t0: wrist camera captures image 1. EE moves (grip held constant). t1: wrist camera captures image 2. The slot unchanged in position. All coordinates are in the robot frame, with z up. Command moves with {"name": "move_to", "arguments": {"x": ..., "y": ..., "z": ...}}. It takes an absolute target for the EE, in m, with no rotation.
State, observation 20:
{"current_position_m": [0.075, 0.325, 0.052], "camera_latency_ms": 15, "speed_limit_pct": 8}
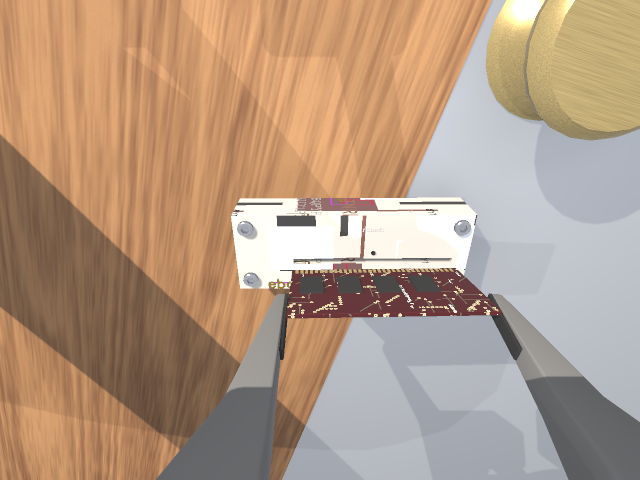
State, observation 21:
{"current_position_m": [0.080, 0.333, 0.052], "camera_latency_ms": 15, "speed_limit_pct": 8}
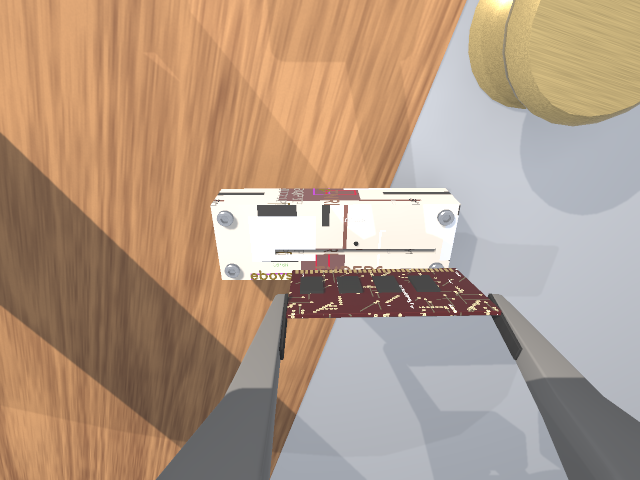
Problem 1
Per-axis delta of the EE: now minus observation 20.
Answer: [0.005, 0.008, 0.000]
